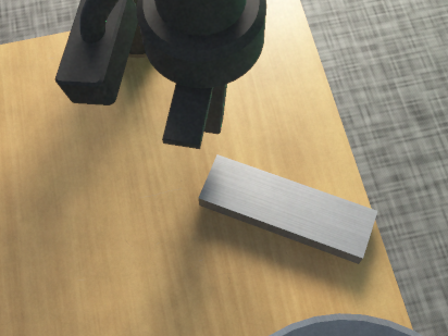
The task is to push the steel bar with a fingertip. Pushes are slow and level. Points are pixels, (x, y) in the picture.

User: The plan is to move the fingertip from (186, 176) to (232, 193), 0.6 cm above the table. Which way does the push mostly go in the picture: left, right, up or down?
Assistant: right

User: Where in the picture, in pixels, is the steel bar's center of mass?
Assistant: (286, 208)

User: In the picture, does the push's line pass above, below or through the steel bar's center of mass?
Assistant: Through it

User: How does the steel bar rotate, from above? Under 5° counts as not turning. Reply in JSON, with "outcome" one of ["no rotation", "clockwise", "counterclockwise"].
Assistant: {"outcome": "no rotation"}
